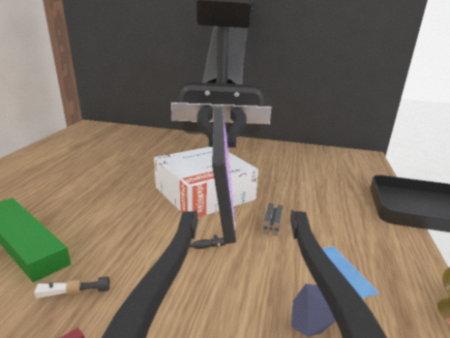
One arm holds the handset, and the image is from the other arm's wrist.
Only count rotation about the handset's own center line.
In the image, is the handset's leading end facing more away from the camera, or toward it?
Toward
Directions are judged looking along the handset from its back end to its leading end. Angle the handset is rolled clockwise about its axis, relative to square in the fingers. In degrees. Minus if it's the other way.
+9
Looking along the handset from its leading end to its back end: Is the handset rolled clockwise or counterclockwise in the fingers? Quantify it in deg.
9° counterclockwise
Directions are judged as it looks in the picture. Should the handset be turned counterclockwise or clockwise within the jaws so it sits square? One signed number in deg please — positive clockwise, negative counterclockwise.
+9
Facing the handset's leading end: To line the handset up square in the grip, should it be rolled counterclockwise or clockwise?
Clockwise
